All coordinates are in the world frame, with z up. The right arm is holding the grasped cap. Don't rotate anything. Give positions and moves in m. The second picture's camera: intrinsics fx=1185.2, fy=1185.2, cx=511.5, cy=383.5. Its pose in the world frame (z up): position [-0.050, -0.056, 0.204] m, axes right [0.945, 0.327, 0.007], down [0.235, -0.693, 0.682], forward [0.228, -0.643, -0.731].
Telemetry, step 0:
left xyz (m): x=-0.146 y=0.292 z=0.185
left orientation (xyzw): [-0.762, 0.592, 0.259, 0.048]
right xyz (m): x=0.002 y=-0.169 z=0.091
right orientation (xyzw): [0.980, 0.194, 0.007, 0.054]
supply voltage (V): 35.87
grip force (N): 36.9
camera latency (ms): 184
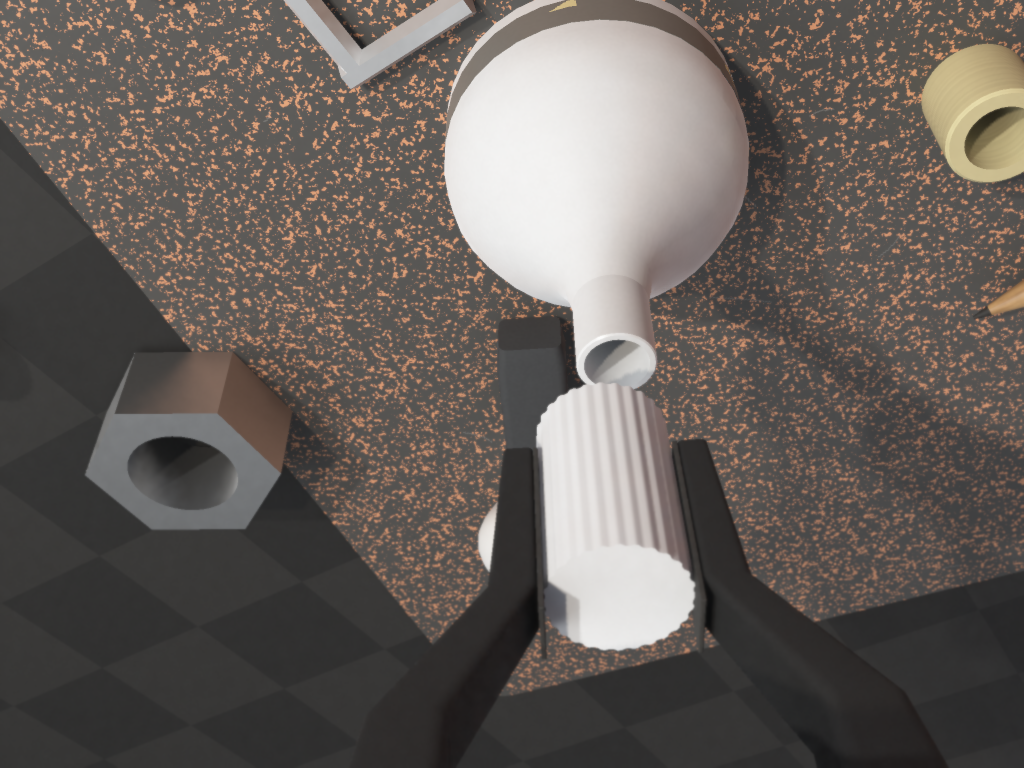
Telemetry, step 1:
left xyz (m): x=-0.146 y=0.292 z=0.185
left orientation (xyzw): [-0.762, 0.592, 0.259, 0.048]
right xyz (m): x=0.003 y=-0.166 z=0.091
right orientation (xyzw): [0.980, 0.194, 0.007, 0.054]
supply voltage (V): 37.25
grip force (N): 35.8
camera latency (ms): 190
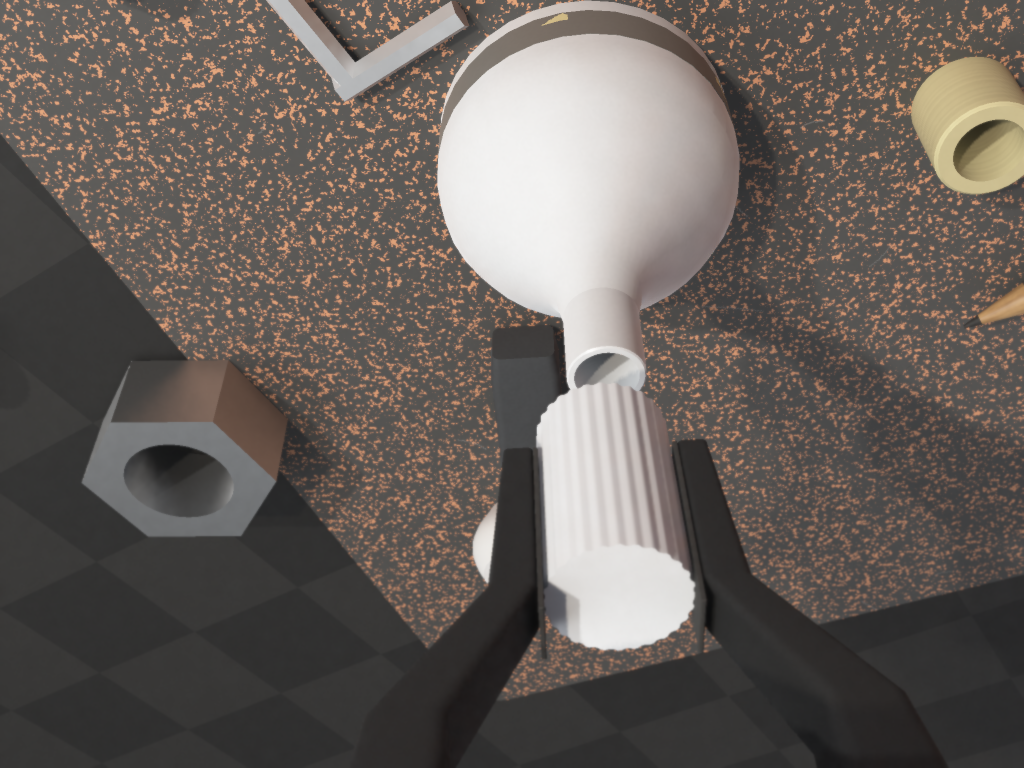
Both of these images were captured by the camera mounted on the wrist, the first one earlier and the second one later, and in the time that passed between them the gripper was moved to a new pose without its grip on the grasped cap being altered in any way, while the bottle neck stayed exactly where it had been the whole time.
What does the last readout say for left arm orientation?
[-0.762, 0.592, 0.259, 0.048]
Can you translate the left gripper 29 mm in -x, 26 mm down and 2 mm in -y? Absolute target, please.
x=-0.175 y=0.290 z=0.159
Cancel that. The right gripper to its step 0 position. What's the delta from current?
x=-0.001 y=-0.003 z=0.000
